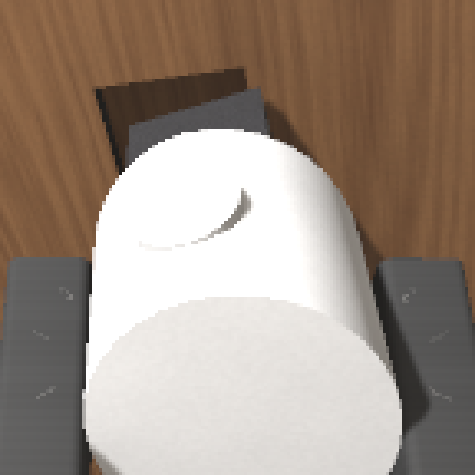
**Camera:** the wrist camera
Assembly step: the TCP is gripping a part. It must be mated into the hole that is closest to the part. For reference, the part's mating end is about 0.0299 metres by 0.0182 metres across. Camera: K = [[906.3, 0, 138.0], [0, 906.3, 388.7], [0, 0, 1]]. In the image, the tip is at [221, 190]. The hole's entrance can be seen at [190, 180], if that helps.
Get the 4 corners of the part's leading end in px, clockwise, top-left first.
[133, 125], [256, 87], [299, 249], [192, 276]
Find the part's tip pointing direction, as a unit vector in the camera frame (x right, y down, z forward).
[0.01, -0.73, 0.68]
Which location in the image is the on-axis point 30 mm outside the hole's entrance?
[158, 317]
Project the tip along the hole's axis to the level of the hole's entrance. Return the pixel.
[223, 181]
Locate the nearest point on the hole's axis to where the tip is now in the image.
[188, 189]
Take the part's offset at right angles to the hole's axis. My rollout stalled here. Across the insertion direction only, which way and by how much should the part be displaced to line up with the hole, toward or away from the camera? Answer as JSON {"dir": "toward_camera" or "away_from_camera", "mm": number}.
{"dir": "away_from_camera", "mm": 1.0}
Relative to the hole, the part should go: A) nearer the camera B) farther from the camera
B
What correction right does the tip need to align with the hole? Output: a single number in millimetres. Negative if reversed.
-4.7
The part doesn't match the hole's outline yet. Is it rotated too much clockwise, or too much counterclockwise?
It's rotated too much counterclockwise.
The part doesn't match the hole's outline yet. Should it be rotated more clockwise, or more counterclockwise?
It should be rotated more clockwise.
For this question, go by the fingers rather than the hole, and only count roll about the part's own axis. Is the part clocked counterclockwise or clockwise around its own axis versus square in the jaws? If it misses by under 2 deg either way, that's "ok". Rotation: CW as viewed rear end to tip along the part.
counterclockwise
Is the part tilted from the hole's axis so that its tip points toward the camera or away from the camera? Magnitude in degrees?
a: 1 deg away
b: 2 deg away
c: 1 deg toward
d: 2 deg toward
b
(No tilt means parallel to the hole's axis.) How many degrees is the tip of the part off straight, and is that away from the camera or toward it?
2°, away from the camera
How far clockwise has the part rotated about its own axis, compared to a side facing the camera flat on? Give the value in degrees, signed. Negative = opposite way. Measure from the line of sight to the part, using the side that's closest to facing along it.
-11
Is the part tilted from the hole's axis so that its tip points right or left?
left
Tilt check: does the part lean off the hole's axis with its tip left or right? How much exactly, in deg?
left, 9 deg
